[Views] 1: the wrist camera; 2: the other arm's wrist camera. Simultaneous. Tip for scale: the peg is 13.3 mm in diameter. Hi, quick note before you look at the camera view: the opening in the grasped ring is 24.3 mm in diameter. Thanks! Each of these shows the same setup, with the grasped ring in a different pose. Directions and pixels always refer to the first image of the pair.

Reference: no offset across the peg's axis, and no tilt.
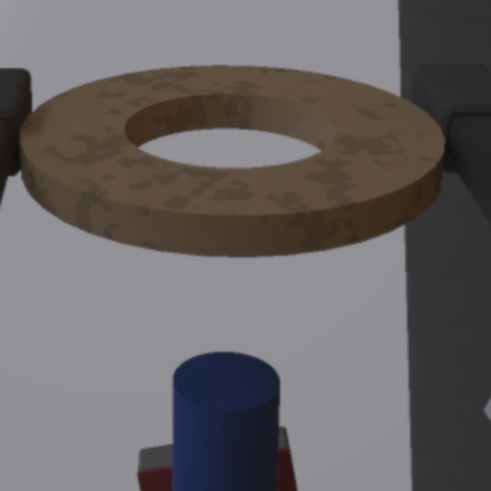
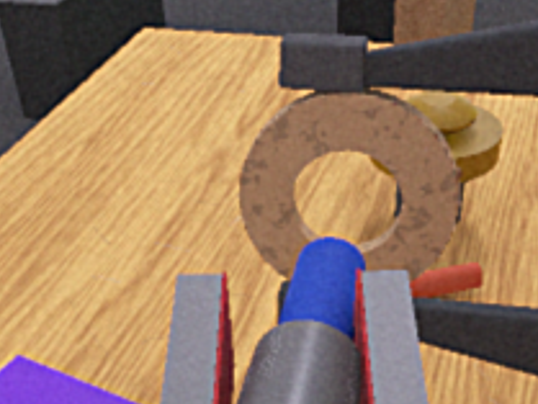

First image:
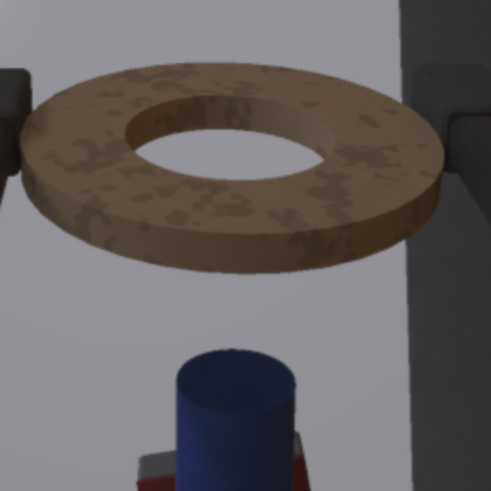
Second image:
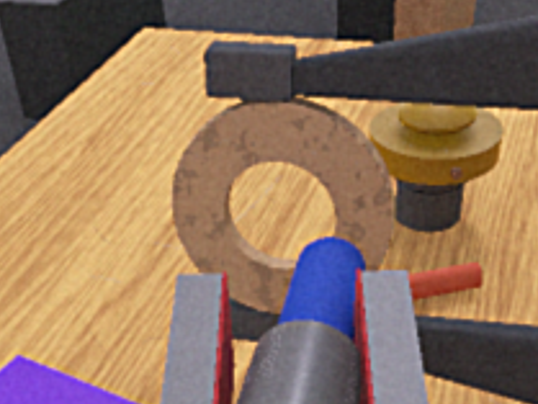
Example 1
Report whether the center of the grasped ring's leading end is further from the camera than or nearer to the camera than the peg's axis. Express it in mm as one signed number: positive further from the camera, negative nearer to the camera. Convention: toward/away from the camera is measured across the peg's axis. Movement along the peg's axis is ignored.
+13.4
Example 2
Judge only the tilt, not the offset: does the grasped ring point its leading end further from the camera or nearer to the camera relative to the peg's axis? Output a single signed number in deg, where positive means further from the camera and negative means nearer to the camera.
+3
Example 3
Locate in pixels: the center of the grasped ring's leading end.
[228, 170]
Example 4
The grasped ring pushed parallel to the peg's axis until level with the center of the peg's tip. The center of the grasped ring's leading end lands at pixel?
[226, 319]
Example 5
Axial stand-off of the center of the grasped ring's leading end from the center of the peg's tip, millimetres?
19.5 mm
